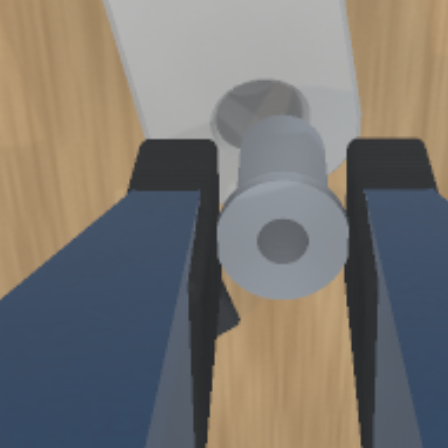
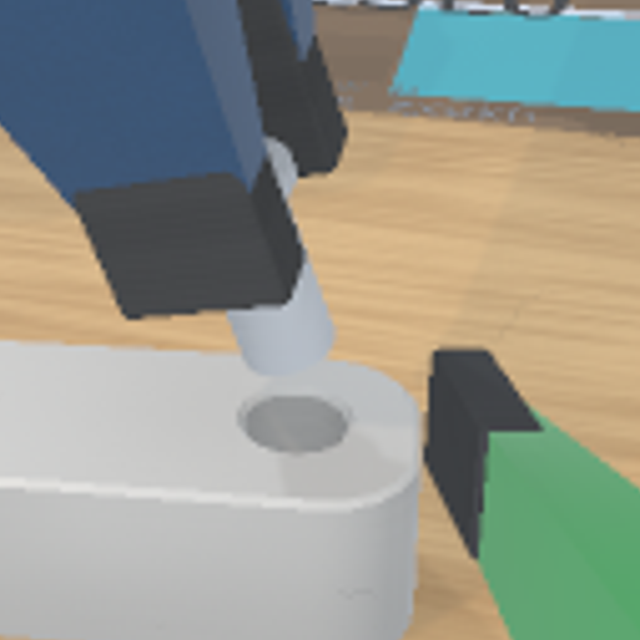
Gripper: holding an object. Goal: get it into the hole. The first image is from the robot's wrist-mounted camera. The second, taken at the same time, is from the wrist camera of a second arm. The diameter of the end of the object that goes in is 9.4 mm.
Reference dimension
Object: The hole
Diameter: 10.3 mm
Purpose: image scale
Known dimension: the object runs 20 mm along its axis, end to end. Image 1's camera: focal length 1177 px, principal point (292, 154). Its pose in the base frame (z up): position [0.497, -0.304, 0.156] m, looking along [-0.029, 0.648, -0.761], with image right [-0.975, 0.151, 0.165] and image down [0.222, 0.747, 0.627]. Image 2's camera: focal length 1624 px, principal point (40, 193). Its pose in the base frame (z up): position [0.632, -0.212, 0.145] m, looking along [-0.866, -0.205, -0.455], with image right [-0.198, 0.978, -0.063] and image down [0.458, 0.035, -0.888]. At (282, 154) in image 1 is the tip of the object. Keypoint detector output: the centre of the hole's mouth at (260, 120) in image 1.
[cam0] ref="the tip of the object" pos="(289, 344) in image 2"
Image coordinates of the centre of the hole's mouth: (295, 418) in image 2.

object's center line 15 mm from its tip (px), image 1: (282, 215)
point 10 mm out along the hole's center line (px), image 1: (273, 175)
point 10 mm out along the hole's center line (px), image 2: (296, 332)
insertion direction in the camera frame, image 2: [0.06, 0.89, 0.46]
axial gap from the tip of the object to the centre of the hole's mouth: 8 mm
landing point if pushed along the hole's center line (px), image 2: (288, 409)
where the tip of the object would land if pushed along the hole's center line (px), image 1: (271, 112)

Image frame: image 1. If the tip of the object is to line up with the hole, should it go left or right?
left

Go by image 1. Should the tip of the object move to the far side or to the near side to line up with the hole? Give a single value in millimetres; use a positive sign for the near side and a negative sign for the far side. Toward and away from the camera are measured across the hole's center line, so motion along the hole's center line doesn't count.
-1

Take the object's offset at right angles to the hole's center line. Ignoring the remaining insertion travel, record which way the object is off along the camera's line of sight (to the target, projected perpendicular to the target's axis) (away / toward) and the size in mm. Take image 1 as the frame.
Toward, 1 mm

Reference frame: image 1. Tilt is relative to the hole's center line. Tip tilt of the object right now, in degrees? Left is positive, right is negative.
-6°

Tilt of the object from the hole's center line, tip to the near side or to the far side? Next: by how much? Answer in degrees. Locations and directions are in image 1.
17° to the far side
